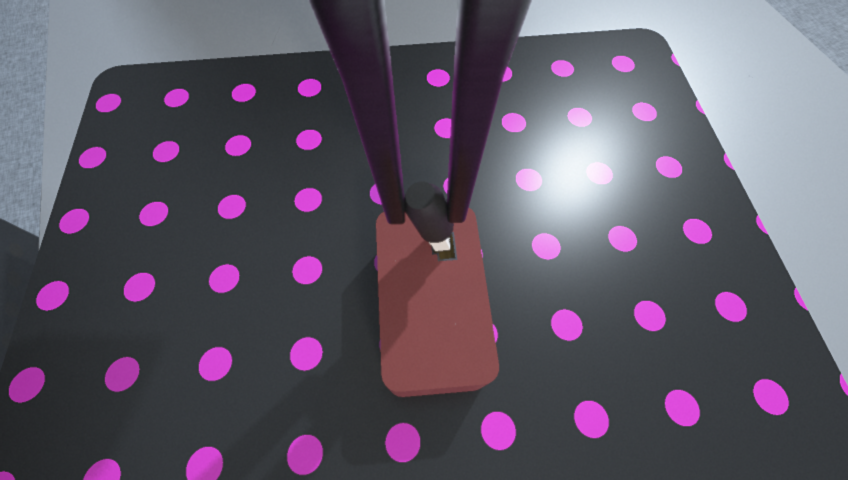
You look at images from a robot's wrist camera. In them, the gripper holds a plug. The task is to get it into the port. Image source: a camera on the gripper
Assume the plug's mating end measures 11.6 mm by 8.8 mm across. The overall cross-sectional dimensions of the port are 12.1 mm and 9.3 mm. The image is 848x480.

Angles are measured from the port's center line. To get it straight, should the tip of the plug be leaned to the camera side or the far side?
Lean it 7° to the camera side.
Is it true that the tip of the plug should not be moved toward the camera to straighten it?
No
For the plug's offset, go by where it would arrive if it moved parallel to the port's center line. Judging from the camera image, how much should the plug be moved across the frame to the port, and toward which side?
2.2 mm toward the right
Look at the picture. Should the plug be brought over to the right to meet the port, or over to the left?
right
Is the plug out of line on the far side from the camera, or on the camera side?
On the far side from the camera, 2.4 mm.
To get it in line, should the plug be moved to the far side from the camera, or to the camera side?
To the camera side, 2.4 mm.
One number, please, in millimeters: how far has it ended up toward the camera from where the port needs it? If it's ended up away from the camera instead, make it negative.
-2.4 mm
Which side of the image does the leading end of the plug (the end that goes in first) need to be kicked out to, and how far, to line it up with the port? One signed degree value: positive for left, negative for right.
11°
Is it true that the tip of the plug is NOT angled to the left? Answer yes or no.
yes
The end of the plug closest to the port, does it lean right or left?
It leans right.
